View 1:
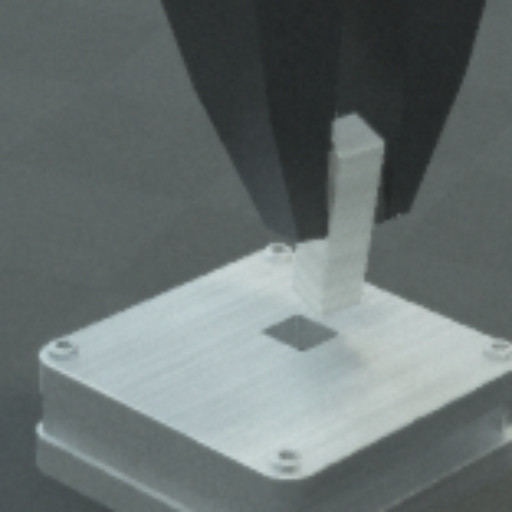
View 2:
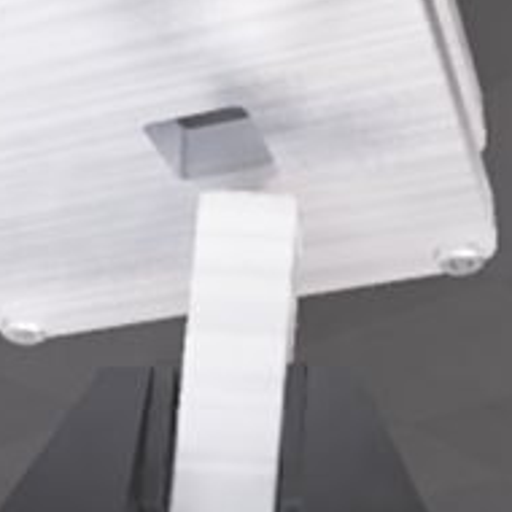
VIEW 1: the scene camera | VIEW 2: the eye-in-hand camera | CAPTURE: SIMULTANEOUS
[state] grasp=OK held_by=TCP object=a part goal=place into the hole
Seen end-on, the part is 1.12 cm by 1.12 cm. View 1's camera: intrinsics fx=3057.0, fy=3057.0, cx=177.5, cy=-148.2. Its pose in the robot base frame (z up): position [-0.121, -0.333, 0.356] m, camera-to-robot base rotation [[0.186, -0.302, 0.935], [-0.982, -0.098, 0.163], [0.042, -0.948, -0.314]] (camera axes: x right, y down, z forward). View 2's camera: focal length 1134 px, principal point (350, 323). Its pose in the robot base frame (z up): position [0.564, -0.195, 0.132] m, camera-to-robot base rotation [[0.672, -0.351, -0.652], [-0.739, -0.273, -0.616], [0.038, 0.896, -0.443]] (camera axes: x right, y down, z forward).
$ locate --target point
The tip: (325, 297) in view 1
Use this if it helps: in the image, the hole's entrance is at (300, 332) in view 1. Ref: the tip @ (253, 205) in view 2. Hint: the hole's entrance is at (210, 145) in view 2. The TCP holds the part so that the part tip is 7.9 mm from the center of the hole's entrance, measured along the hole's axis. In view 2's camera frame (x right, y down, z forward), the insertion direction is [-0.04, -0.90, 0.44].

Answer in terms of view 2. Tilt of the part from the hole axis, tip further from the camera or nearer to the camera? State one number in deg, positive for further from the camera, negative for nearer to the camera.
-14
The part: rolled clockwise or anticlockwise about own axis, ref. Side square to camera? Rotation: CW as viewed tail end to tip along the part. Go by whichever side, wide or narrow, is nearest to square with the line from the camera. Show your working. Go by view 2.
Across its tip, its midline runs from (211, 203) to (295, 208)
Square to the camera, that would run from (211, 201) to (294, 209)
So it's rolled about 6° anticlockwise
Answer: Anticlockwise
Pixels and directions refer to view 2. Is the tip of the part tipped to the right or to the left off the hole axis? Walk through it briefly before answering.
Tip at (253, 205)
30 mm back along its center line: (232, 458)
If it were straight, that would be at (253, 443)
The difference has a component of 20.5 px to the left
At about 9.14 px/mm, that's 20.5 / 9.14 = 2.2 mm
Its tail end leans asin(2.2 / 30) = 4° that way, so its tip points to the right
Answer: Right
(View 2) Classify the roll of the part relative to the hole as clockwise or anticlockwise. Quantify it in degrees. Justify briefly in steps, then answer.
Across its tip, its midline runs from (211, 203) to (295, 208)
Matched to the hole, that would run from (214, 206) to (292, 204)
So it's rolled about 15° clockwise
Answer: 15° clockwise
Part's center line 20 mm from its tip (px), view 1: (335, 226)
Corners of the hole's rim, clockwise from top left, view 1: (258, 331), (297, 313), (342, 333), (303, 352)
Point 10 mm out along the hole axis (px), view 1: (302, 290)
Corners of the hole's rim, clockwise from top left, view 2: (138, 124), (242, 104), (277, 164), (181, 182)
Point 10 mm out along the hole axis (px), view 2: (208, 216)
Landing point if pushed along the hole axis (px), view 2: (253, 150)
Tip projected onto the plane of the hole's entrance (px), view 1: (323, 330)
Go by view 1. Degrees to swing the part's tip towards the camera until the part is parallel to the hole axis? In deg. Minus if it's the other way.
15
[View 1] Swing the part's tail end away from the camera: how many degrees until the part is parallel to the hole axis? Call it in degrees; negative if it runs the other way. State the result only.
15
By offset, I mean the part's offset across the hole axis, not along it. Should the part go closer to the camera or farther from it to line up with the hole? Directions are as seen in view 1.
Closer
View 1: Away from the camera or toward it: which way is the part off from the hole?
away
